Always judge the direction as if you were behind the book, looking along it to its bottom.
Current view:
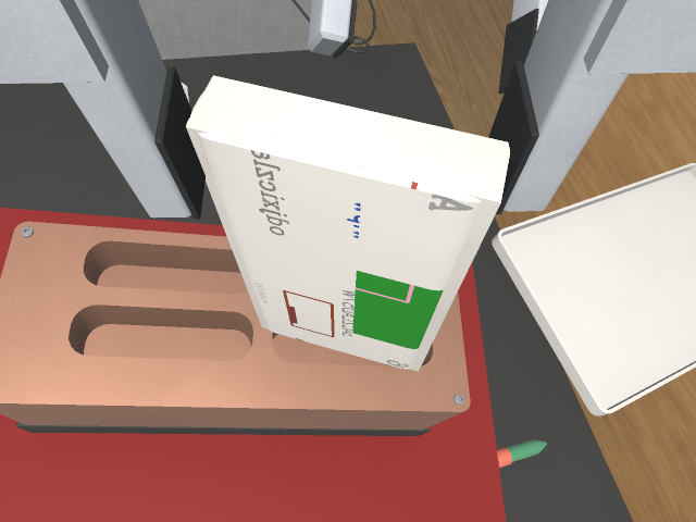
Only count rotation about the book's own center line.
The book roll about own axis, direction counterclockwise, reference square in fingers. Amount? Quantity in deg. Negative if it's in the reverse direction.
-17
